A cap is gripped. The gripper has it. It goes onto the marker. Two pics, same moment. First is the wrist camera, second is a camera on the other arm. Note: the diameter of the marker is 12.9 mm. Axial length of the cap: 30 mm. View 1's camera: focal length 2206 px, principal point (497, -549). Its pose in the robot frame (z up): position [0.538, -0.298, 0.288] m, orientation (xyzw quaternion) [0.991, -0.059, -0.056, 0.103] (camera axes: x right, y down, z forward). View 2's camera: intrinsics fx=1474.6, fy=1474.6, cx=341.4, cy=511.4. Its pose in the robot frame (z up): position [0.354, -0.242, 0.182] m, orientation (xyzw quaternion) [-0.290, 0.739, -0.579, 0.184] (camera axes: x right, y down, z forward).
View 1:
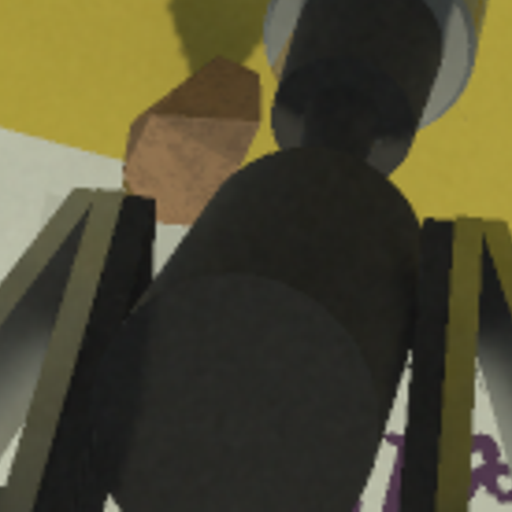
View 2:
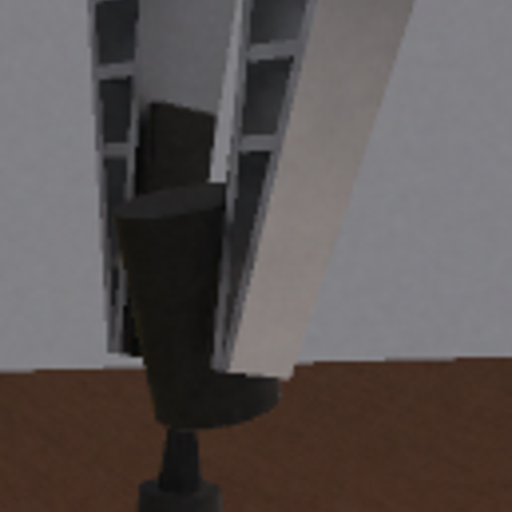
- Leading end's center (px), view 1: (310, 267)
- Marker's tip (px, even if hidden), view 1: (322, 182)
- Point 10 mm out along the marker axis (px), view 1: (298, 256)
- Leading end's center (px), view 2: (218, 406)
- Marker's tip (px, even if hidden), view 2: (182, 426)
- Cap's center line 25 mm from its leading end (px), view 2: (185, 233)
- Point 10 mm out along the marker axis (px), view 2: (184, 355)
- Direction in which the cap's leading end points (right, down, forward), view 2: [0.14, 0.90, 0.41]
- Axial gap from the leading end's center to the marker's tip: 2 mm
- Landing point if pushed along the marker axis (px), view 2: (217, 423)
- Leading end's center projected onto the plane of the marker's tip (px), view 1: (315, 249)
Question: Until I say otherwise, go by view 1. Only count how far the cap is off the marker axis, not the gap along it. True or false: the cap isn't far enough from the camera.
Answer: False
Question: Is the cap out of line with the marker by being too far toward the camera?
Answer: No
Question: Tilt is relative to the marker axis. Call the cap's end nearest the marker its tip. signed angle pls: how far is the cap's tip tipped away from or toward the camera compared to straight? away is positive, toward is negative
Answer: +15°
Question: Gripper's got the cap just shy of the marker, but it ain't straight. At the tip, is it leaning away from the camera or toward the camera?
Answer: Away
